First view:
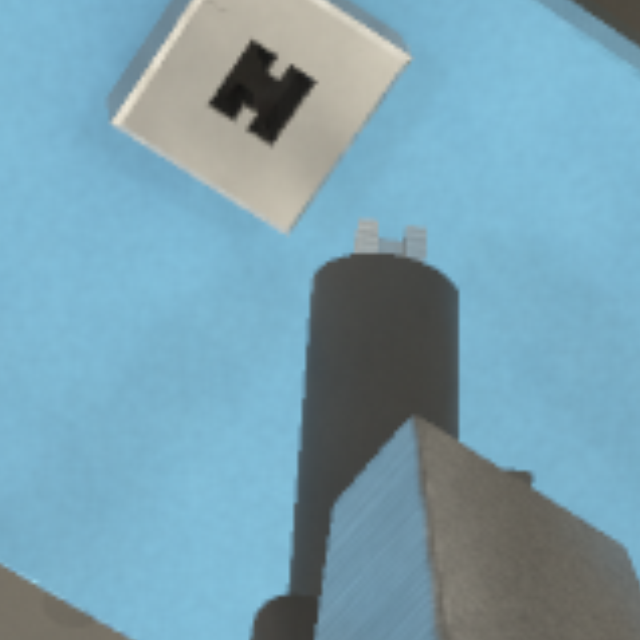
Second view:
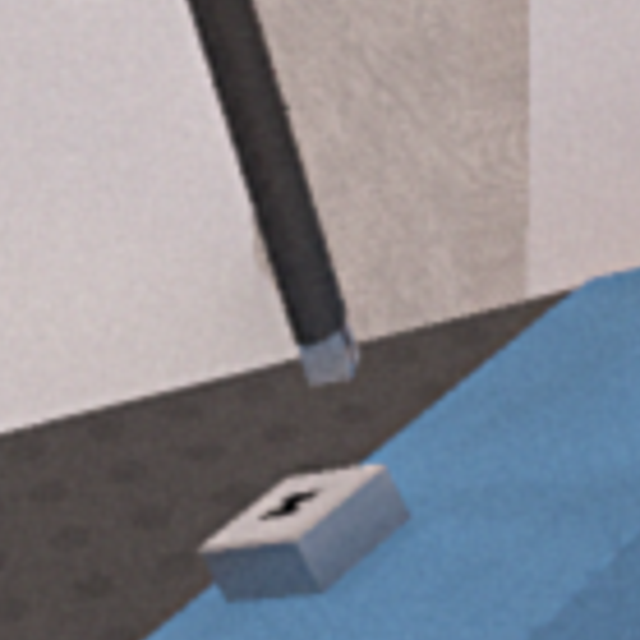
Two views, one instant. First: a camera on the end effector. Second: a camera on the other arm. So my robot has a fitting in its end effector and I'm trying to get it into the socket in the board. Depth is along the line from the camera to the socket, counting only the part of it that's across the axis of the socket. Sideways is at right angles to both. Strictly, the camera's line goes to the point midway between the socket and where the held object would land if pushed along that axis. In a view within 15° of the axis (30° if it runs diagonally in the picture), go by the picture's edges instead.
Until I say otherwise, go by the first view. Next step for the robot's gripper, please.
Swing the fitting's tail end 11.3 deg right and 6.7 deg towards the camera, pivoting on its tip. Roll it 26.5 deg clockwise, as seen from its tail end. Shift the fitting 0.35 cm left and 0.89 cm towards the camera. Then slide it straight in.
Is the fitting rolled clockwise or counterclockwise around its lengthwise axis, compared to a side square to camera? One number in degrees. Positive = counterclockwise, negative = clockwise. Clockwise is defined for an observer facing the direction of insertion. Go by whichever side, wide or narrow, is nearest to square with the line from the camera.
-8.1
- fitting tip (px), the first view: [386, 251]
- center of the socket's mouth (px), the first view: [262, 93]
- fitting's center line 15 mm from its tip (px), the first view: [381, 389]
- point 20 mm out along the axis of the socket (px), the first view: [298, 199]
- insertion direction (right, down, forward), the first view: [-0.05, -0.47, 0.88]
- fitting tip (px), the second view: [335, 372]
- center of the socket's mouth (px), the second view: [290, 504]
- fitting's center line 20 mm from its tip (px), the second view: [269, 159]
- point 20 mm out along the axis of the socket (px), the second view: [187, 298]
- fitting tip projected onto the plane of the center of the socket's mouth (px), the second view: [372, 449]
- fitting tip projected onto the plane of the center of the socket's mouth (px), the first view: [369, 208]
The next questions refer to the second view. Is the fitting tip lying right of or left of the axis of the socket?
right
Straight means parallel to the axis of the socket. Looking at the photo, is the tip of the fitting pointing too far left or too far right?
It's pointing too far left.
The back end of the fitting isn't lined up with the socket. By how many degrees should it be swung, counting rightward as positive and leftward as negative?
-7.6°
